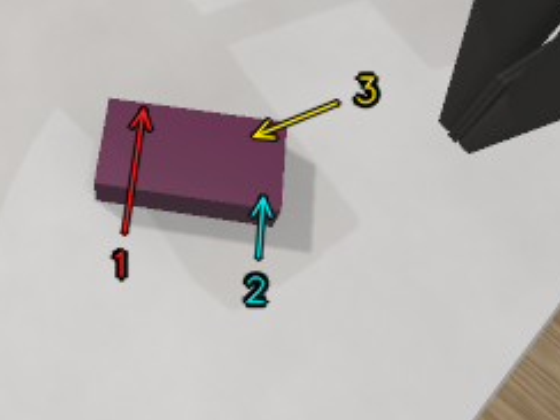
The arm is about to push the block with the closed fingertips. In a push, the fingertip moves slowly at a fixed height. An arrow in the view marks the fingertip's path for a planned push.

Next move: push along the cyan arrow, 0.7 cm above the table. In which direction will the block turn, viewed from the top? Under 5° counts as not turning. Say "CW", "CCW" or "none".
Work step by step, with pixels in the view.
The push goes from (258, 257) to (263, 197).
In the view, it goes mostly up.
The center of mass is at (190, 162). Projected to the push's height, it's at (189, 166).
The push's line passes right of the center of mass.
Pushing up, right of the center of mass, turns it counterclockwise.
Answer: CCW
